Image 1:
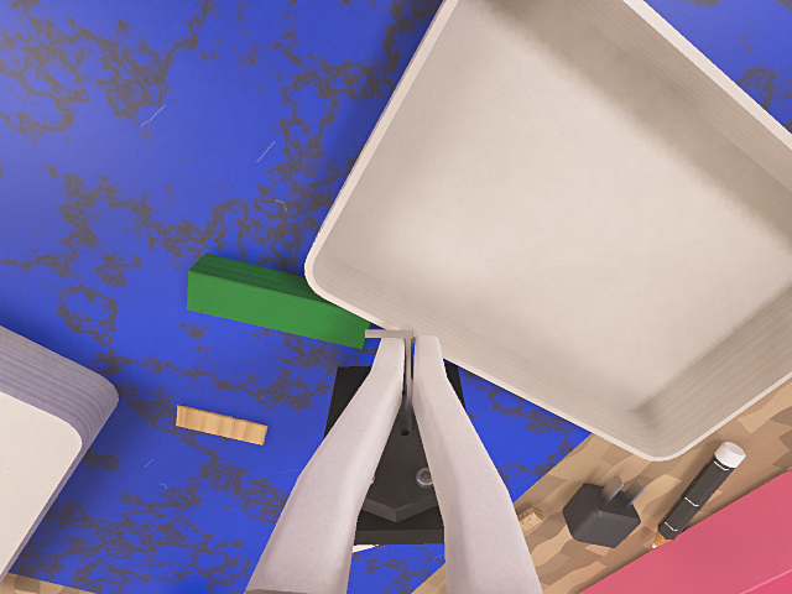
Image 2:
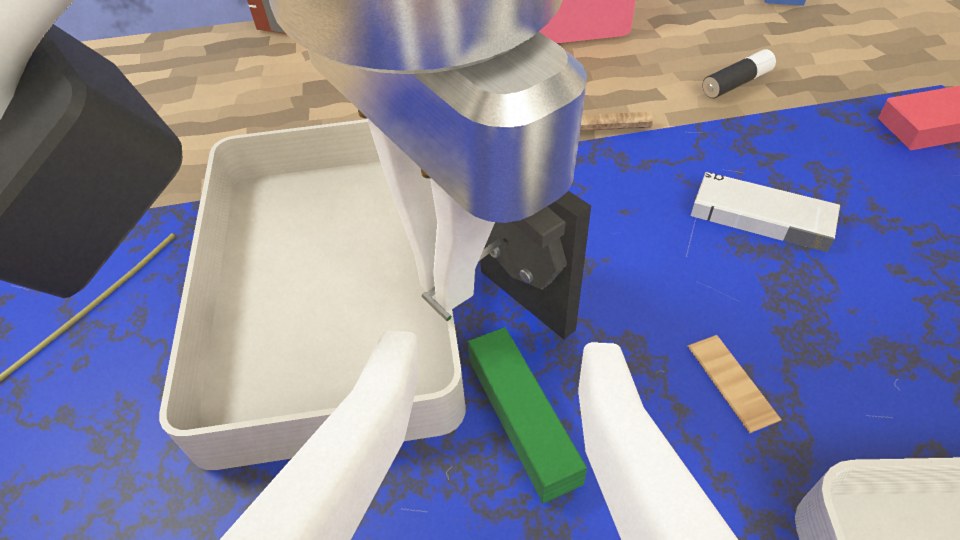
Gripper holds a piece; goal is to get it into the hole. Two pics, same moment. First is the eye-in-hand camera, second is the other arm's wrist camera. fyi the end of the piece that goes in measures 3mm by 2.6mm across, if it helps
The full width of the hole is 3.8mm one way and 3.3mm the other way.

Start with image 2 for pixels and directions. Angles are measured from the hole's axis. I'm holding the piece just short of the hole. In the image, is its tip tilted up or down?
Up
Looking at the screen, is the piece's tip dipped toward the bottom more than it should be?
No
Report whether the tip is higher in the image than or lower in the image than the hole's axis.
higher
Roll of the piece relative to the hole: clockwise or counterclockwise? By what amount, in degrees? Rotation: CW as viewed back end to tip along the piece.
Can't tell exactly from this view: somewhere between 27° clockwise and 14° counterclockwise. A closer look or another angle would help.
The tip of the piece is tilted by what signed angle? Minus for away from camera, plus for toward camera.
+4°
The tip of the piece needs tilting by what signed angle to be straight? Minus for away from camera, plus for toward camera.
-4°
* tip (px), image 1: (410, 428)
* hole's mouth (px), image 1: (404, 432)
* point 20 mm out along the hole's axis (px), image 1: (402, 391)
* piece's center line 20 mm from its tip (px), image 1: (409, 384)
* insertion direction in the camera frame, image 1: [0.04, 0.87, 0.50]
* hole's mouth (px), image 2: (506, 241)
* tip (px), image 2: (500, 241)
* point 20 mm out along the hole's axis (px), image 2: (470, 266)
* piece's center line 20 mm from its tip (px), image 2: (464, 268)
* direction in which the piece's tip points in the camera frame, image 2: [0.75, -0.58, 0.33]
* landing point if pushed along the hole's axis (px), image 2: (502, 239)
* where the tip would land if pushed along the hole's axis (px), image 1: (410, 431)
